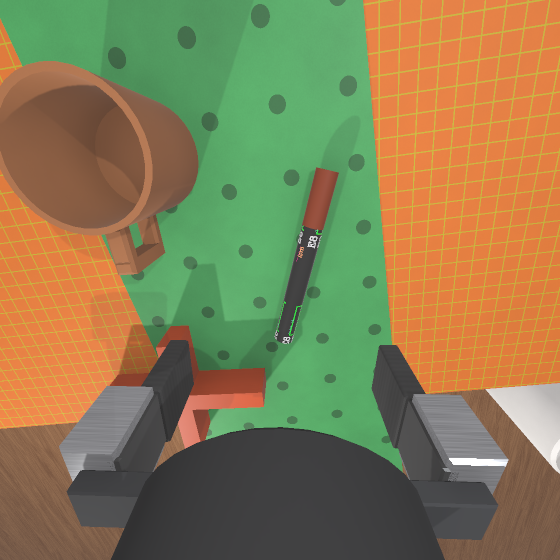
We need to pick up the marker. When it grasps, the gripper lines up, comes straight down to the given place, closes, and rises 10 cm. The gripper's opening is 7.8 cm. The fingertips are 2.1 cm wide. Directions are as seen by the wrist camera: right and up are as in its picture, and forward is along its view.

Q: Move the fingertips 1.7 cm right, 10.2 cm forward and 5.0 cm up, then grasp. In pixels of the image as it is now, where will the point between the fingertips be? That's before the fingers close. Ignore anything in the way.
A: (303, 263)

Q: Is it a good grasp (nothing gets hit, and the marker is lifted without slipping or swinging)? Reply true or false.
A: true
